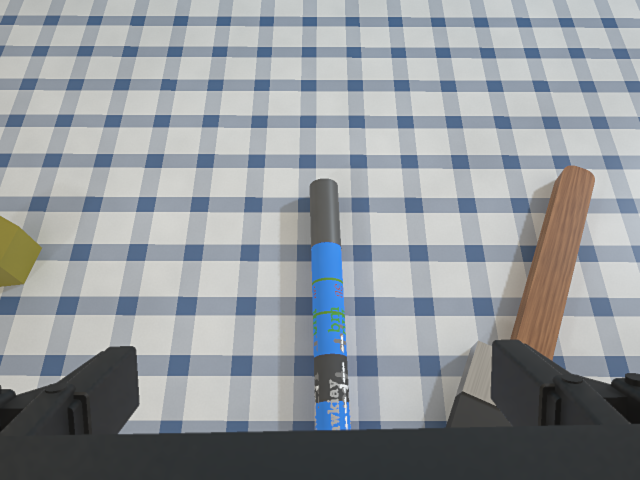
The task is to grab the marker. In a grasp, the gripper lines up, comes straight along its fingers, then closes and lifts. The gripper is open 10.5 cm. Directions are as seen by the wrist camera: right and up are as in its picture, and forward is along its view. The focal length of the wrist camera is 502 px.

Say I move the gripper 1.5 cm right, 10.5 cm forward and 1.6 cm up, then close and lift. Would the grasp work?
Yes
